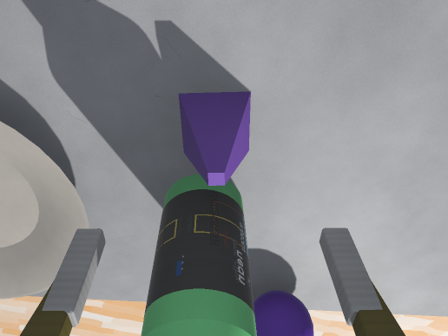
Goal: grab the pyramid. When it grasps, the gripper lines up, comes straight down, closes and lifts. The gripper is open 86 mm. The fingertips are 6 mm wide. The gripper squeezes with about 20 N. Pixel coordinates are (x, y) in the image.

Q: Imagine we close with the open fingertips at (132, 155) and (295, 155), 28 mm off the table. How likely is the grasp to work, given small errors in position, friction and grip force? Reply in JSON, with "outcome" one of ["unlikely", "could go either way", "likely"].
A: {"outcome": "likely"}
